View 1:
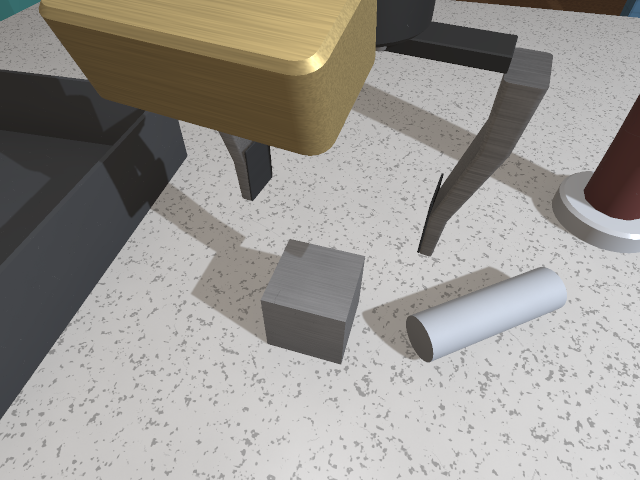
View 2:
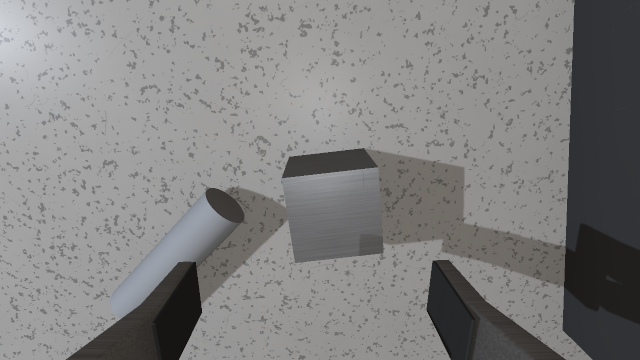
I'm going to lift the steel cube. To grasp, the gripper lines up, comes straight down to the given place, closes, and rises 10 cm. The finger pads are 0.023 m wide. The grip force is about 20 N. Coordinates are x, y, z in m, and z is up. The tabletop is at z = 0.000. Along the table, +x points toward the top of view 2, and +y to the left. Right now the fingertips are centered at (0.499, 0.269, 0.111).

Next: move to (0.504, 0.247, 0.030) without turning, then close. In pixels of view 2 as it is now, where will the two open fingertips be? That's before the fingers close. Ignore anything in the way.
(276, 202) and (419, 201)

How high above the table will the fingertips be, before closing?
0.030 m

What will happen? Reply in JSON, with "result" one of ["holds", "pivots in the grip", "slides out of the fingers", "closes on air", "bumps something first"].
{"result": "holds"}
